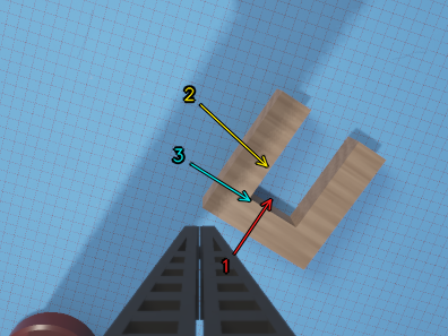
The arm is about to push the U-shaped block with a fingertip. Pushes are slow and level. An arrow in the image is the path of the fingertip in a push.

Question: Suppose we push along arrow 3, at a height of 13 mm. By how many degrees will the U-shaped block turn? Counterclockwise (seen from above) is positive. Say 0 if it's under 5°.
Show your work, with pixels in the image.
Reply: The push goes from (191, 164) to (249, 200).
In the image, it goes mostly right.
The center of mass is at (285, 186).
The push's line passes below the center of mass.
Pushing right, below the center of mass, turns it counterclockwise.
Answer: 18
